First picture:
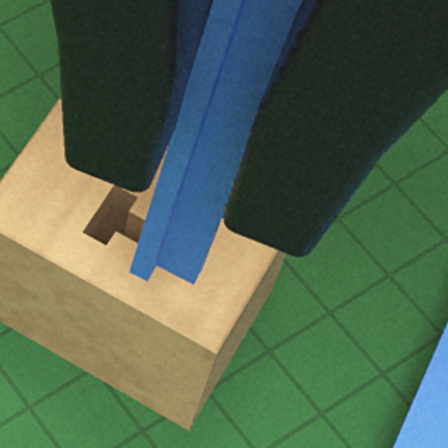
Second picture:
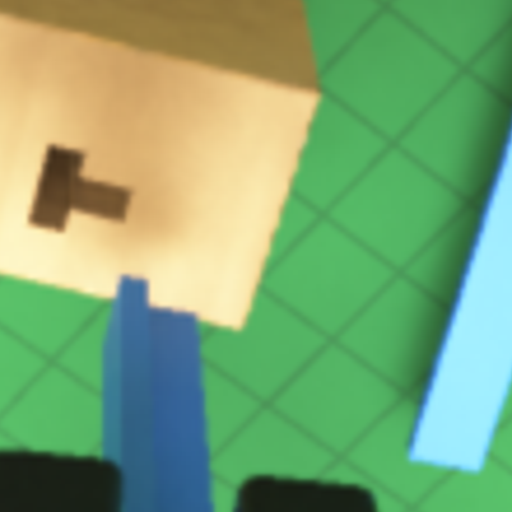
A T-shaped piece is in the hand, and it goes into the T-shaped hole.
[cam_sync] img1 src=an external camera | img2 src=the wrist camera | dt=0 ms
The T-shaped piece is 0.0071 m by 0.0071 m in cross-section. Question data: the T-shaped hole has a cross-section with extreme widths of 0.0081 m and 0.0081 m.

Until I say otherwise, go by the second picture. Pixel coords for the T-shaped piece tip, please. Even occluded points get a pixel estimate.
[152, 317]

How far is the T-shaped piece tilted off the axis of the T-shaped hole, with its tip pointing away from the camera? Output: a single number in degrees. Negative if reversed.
-1

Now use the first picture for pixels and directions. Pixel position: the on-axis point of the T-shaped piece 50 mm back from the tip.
[256, 16]

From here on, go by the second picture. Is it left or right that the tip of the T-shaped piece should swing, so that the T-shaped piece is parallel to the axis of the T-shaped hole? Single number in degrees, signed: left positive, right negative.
-2

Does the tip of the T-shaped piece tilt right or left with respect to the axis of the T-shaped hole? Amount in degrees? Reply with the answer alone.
left, 2°

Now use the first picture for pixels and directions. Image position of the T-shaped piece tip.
[170, 262]

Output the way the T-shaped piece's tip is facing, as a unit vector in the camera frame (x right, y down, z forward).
[-0.01, 0.55, 0.83]

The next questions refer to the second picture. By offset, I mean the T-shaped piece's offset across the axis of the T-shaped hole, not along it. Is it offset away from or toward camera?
Away

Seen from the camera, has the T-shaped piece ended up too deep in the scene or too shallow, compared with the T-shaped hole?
Too deep

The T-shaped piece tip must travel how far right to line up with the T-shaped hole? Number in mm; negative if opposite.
-6.4

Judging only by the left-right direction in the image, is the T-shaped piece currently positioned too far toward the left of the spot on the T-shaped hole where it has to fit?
No

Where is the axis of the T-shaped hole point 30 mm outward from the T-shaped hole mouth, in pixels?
[65, 391]

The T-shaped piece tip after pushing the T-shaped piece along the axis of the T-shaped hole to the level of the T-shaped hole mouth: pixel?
[153, 274]

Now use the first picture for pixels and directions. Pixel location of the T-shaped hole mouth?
[127, 224]

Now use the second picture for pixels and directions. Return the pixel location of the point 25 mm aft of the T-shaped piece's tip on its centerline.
[160, 506]

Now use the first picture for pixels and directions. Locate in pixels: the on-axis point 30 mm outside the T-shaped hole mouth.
[159, 86]

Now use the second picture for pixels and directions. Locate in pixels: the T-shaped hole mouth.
[82, 195]

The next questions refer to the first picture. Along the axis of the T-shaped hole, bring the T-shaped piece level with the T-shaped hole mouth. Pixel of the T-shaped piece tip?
[161, 291]
